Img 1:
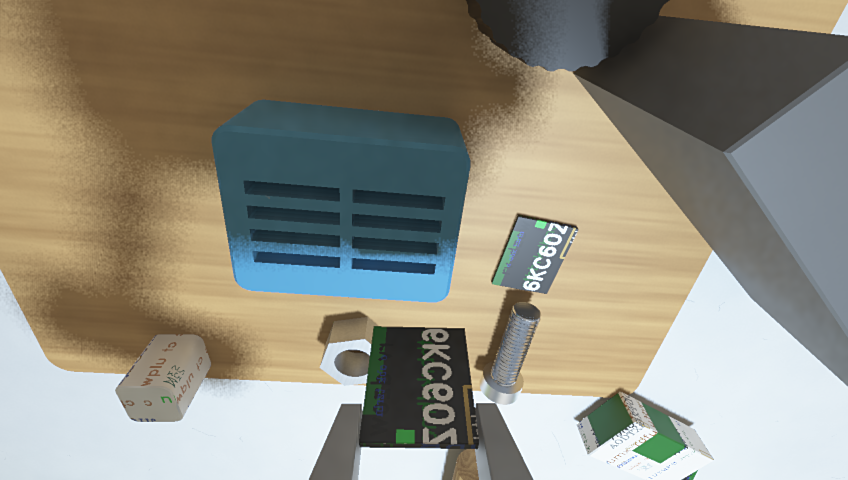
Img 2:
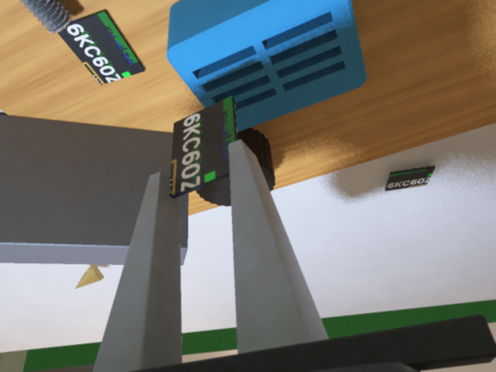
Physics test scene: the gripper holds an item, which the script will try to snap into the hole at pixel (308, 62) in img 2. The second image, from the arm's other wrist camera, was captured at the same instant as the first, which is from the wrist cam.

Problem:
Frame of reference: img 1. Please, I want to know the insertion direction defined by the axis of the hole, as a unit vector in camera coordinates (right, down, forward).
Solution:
[-0.02, -0.52, 0.86]

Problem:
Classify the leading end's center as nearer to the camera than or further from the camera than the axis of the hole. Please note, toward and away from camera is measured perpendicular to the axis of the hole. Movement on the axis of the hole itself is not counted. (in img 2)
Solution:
Nearer

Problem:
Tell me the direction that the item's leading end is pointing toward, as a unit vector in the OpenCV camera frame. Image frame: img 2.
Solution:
[-0.07, -0.81, 0.58]

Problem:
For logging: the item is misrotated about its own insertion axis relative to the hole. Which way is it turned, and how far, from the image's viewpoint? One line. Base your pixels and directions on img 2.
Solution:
counterclockwise 4 degrees

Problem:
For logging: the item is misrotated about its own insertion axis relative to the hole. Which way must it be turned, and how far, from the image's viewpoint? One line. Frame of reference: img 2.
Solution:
clockwise 4 degrees

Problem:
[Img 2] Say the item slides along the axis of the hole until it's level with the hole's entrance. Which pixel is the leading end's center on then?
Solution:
(202,65)

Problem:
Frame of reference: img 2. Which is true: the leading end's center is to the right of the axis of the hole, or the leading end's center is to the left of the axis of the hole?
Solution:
Left

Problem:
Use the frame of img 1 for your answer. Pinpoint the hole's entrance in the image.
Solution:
(293,215)

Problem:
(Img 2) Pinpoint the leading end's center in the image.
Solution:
(203,111)

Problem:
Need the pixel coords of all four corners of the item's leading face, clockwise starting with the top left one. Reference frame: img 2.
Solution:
(173,122), (231,95), (234,99), (177,126)

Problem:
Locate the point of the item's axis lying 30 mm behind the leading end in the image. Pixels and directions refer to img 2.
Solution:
(203,179)

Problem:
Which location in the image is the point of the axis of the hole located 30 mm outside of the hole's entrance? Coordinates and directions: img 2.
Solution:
(323,118)

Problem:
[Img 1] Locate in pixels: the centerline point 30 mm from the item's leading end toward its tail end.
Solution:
(419,436)

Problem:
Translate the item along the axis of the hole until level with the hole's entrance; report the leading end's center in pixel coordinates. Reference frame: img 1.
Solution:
(418,275)

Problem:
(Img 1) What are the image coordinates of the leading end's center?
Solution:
(419,329)

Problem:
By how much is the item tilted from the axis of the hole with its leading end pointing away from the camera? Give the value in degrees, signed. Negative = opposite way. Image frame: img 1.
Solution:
-2

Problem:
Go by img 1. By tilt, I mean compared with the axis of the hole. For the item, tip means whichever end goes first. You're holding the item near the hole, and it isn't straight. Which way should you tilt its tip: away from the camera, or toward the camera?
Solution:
away
